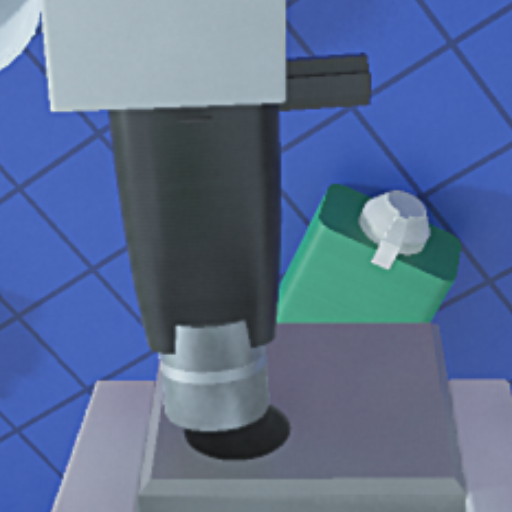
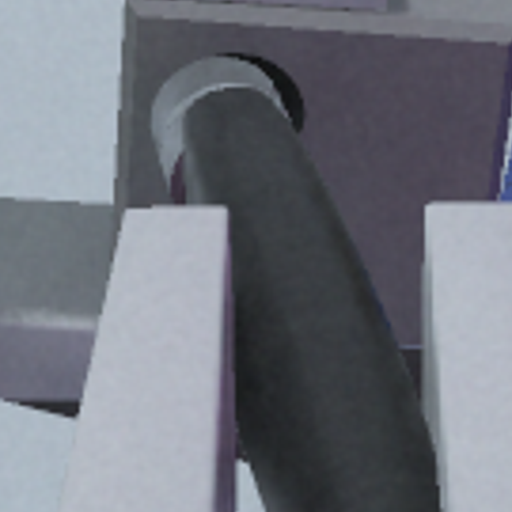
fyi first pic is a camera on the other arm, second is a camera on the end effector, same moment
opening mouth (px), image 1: (237, 428)
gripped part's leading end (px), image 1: (217, 410)
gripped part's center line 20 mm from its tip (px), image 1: (202, 217)
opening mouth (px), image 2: (236, 113)
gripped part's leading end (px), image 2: (214, 113)
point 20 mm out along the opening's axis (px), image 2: (229, 251)
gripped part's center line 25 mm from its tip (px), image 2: (276, 280)
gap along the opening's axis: 3.5 mm
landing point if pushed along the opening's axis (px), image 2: (216, 91)
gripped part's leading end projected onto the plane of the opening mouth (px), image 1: (218, 438)
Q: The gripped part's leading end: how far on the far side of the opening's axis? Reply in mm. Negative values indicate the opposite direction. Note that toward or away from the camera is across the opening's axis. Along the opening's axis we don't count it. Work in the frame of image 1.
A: -1.6
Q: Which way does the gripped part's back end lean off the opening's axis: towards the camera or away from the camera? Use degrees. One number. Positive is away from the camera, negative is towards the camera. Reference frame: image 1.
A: 11.6
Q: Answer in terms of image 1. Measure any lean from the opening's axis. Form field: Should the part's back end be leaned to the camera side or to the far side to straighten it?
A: The back end should be leaned 11.6° to the camera side.
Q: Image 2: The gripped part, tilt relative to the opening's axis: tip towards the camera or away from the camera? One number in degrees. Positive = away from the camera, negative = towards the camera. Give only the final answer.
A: 2.8
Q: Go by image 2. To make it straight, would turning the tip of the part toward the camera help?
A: Yes
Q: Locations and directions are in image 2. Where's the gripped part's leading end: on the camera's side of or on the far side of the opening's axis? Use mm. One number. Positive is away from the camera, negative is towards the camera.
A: -1.9
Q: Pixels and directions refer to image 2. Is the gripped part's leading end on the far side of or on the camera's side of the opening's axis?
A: camera's side
